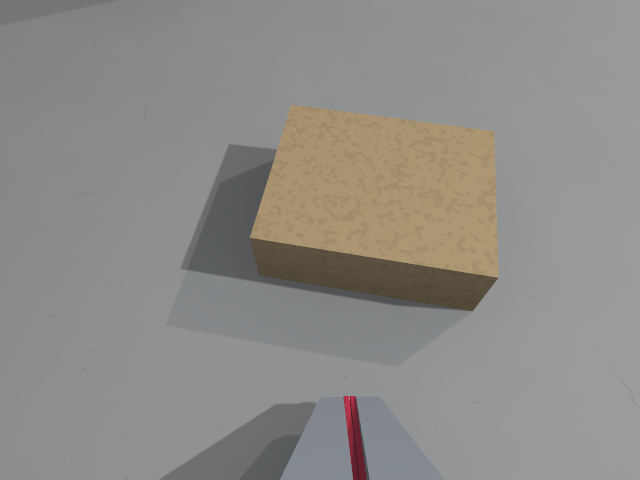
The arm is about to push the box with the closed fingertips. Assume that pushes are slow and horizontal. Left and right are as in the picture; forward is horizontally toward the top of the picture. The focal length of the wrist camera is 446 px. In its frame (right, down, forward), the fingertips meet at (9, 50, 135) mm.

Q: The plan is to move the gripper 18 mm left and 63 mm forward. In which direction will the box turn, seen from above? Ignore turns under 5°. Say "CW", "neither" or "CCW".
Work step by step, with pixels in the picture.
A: The push goes from (349, 405) to (294, 229).
In the picture, it goes mostly up.
The center of mass is at (377, 202). Projected to the push's height, it's at (376, 209).
The push's line passes left of the center of mass.
Pushing up, left of the center of mass, turns it clockwise.
Answer: CW

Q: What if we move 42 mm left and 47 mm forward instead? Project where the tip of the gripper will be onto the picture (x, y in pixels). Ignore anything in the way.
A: (225, 267)

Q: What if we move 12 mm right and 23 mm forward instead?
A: (384, 333)

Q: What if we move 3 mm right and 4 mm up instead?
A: (359, 402)

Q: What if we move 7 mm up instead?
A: (350, 400)

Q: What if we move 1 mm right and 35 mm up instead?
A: (363, 375)
